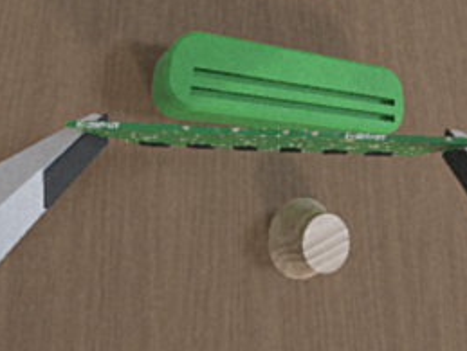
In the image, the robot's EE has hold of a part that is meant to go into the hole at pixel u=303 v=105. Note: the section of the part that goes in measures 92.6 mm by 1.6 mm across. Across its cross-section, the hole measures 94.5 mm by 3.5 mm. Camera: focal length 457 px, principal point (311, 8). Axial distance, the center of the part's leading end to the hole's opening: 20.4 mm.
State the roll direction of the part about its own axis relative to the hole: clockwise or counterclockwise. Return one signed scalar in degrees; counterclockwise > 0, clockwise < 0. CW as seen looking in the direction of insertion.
1
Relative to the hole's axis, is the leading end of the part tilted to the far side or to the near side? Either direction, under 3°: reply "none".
Far side
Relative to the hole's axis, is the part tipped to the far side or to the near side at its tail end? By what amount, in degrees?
23° to the near side
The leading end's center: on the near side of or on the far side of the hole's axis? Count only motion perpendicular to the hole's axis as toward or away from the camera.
Near side
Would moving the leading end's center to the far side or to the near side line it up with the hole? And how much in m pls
0.0234 m to the far side
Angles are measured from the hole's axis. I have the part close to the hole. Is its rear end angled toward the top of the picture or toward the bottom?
Top
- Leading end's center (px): (279, 148)
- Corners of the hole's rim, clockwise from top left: (192, 85), (393, 114), (393, 122), (191, 95)
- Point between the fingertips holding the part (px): (278, 135)
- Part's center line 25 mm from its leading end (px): (278, 143)
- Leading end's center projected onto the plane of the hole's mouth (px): (257, 151)
